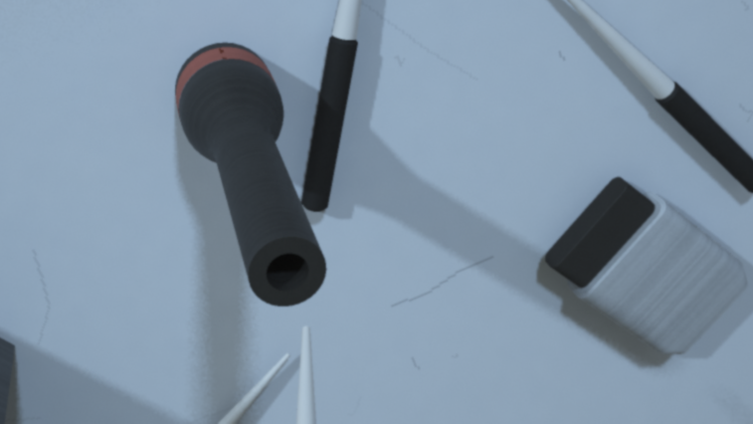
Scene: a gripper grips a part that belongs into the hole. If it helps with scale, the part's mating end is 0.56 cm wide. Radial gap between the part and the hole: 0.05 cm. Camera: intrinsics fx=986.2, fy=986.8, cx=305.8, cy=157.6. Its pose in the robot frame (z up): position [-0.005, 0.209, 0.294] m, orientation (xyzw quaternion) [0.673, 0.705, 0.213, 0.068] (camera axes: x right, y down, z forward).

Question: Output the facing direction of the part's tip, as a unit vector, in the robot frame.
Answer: [-0.27, 0.16, -0.95]

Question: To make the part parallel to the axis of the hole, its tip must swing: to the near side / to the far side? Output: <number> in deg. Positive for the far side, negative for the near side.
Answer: 12

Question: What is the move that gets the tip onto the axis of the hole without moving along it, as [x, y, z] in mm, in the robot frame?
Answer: [-2.2, -0.7, 0.0]

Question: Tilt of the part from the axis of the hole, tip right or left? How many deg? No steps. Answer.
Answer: Right, 14°

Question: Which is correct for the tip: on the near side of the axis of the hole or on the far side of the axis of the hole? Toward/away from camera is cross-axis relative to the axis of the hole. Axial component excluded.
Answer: Far side

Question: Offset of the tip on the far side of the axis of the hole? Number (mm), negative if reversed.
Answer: 2.3

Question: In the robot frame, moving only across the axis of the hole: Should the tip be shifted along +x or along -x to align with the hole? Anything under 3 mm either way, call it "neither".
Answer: neither
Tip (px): [306, 328]
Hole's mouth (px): [287, 272]
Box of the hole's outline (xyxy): [266, 253, 308, 291]
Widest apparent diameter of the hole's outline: 43 px
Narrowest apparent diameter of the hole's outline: 37 px
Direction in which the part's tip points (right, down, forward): [0.00, -0.62, 0.78]
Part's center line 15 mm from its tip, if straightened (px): [328, 392]
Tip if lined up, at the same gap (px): [302, 315]
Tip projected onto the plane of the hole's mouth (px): [291, 284]
